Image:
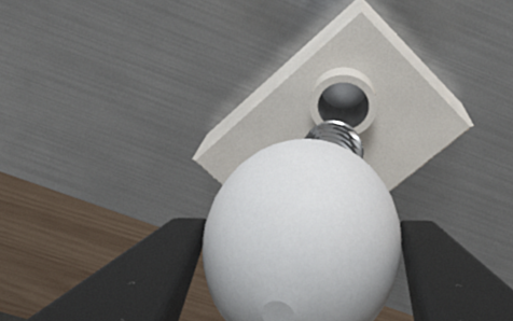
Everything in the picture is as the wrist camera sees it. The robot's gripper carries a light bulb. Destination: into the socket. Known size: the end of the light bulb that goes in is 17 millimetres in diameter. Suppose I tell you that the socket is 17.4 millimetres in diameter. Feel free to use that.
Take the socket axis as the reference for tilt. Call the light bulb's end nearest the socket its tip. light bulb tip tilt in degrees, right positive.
7
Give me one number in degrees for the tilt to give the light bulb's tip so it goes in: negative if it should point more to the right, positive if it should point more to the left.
+7°
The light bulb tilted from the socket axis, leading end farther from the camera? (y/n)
Yes
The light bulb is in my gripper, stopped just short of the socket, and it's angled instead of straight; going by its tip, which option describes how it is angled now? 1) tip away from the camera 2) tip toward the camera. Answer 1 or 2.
1
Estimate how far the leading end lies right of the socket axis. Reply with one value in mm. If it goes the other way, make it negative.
-2.3
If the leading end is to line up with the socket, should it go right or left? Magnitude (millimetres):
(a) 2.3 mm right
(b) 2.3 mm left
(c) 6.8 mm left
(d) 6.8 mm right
a
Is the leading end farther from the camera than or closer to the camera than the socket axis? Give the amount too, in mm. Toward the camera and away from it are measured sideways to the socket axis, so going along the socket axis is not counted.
Closer, 1.1 mm
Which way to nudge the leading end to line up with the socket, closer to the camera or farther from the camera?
Farther
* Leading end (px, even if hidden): (333, 147)
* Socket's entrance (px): (343, 106)
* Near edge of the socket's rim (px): (344, 82)
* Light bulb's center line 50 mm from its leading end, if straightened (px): (324, 294)
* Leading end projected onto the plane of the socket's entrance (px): (336, 103)
